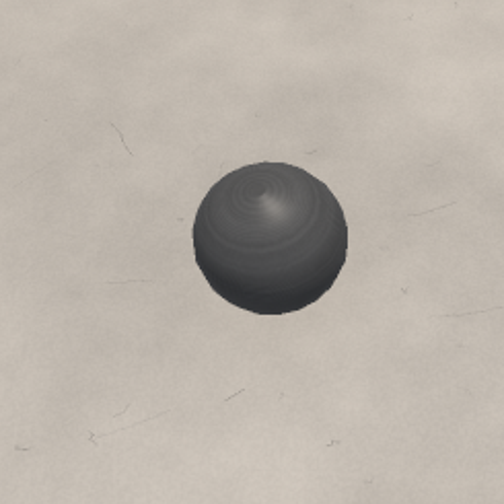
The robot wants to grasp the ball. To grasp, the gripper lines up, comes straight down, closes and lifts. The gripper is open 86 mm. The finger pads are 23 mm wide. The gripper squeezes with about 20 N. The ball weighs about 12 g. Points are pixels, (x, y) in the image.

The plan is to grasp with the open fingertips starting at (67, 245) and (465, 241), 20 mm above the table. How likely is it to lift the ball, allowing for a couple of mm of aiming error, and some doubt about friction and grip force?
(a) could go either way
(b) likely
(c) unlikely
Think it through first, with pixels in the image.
Way in: clear.
The fingers overlap it by 14 mm from their tips.
Width at the pads: 32 mm
Once gripped, the pads press on it about 10° from head-on.
Weight: about 12 g
Center of mass: (271, 238), 4 mm horizontally from the middle of where it's gripped
The pads can hold that.
Answer: b
